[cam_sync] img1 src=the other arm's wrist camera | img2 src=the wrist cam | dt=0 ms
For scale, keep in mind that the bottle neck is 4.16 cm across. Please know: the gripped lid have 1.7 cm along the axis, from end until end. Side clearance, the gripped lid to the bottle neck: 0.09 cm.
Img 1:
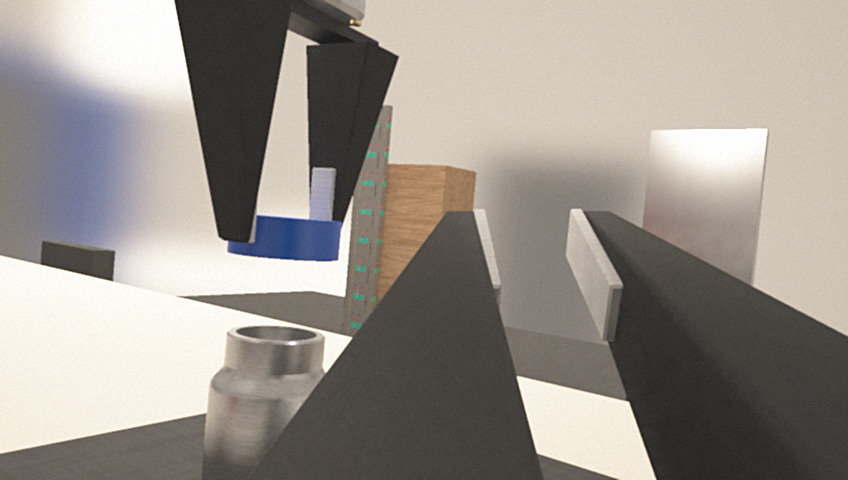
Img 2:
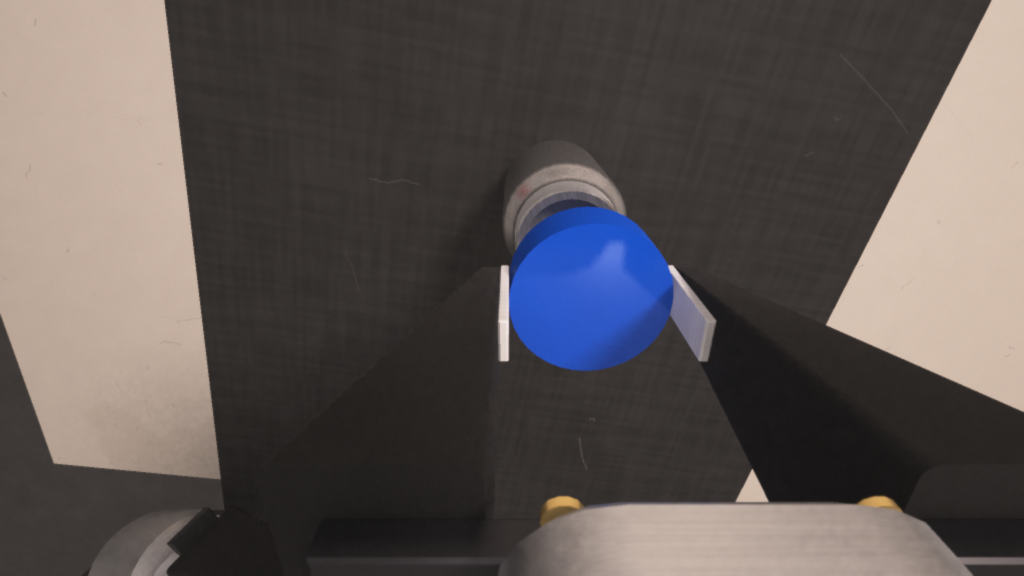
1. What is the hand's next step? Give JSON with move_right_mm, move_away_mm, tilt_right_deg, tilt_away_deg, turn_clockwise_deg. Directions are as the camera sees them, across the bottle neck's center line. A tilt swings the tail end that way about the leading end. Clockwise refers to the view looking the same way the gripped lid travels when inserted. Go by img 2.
{"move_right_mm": -0.5, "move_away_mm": 0.0, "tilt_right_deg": 0, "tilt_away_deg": 0, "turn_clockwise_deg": 0}
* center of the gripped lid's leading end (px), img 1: [283, 256]
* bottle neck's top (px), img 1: [276, 332]
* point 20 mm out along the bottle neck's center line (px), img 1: [280, 286]
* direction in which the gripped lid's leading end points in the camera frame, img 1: [-0.09, 1.00, 0.02]
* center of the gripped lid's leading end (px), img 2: [583, 278]
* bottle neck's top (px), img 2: [570, 243]
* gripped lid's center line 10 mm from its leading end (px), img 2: [587, 292]
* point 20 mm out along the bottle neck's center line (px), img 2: [576, 263]
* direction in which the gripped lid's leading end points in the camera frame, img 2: [0.00, -0.43, 0.91]
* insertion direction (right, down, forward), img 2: [0.00, -0.43, 0.90]
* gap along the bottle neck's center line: 0.033 m
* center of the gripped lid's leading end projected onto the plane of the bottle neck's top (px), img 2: [571, 243]
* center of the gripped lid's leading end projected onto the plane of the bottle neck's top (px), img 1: [277, 332]
